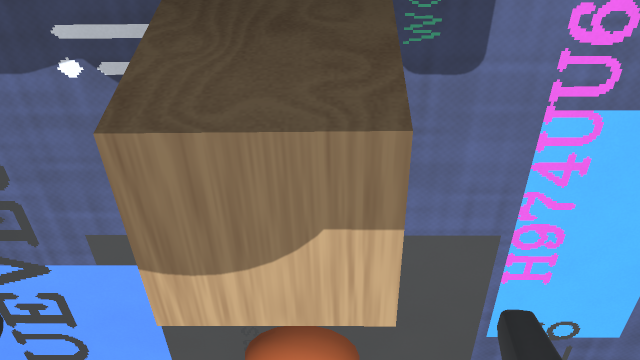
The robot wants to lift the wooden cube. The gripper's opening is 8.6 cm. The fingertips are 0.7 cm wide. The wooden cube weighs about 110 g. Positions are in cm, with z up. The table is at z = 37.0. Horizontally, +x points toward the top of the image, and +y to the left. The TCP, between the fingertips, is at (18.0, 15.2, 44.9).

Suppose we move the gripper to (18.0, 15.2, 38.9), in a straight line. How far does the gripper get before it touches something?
All the way
